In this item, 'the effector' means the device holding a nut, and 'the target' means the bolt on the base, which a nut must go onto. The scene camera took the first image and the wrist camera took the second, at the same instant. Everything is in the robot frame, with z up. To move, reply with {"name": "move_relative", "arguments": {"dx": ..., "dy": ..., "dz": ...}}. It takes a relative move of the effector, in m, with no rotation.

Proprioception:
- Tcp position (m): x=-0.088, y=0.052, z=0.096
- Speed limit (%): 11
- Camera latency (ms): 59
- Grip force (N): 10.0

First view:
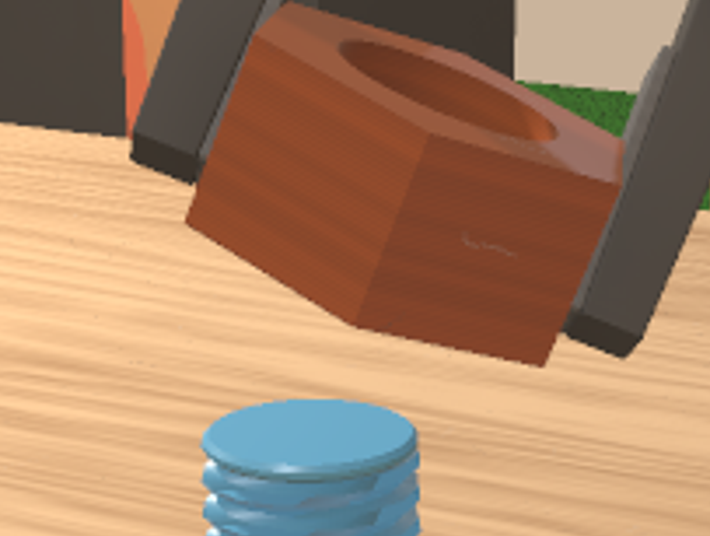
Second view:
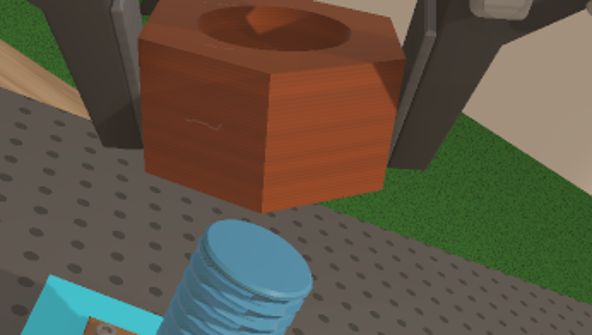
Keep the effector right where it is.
{"name": "move_relative", "arguments": {"dx": 0.000, "dy": 0.000, "dz": 0.000}}

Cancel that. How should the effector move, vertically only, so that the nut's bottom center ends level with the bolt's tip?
{"name": "move_relative", "arguments": {"dx": 0.000, "dy": 0.000, "dz": -0.018}}
